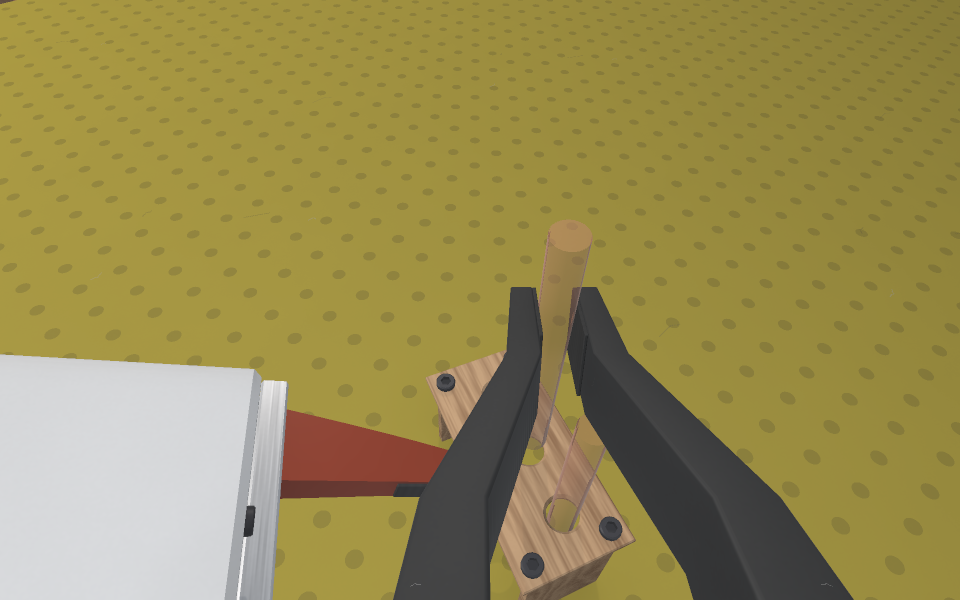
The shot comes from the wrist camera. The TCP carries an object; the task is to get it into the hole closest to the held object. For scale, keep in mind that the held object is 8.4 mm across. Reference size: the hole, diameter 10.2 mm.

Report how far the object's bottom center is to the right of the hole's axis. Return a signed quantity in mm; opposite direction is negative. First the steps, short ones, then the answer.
Bottom at (532, 438), hole at (528, 449)
Gap along the axis ≈ 5.3 mm
Pushed straight in, it lands at (530, 446)
Its miss has a component of 1.6 px right
Scale that way ≈ 3.14 px/mm
Offset = 1.6 / 3.14 = 0.5 mm
Answer: 0.5
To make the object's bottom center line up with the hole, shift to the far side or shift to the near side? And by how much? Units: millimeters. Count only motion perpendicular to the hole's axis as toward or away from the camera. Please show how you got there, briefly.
Bottom at (532, 438), hole at (528, 449)
Gap along the axis ≈ 5.3 mm
Pushed straight in, it lands at (530, 446)
Its miss has a component of 3.1 px to the far side
Scale that way ≈ 2.83 px/mm
Offset = 3.1 / 2.83 = 1.1 mm
Answer: Near side, 1.1 mm
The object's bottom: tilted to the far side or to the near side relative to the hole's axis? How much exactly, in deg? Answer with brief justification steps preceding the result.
Bottom at (532, 438)
50 mm back along its center line: (548, 354)
If it were straight, that would be at (552, 342)
The difference has a component of 12.7 px to the near side
At about 3.2 px/mm, that's 12.7 / 3.2 = 4.0 mm
Its top leans asin(4.0 / 50) = 5° that way, so its bottom points to the far side
Answer: Far side, 5°
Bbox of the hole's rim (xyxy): [512, 434, 544, 464]
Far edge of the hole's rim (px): (531, 435)
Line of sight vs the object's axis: 24°
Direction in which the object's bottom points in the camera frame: [0.00, 0.61, 0.79]
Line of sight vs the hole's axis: 28°
